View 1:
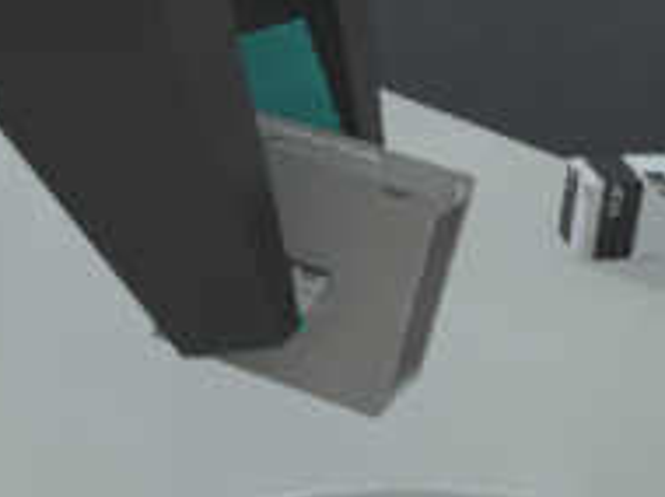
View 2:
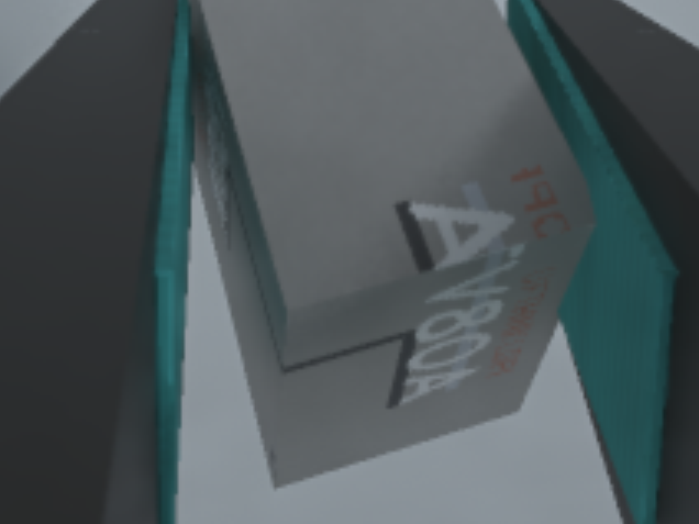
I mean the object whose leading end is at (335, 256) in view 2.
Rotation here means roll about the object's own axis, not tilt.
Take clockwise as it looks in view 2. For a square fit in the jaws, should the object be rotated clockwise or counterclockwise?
Clockwise

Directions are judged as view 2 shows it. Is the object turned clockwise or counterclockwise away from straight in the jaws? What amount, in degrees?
Counterclockwise, 15°

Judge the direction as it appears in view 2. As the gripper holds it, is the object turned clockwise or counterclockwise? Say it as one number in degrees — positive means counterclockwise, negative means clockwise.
15
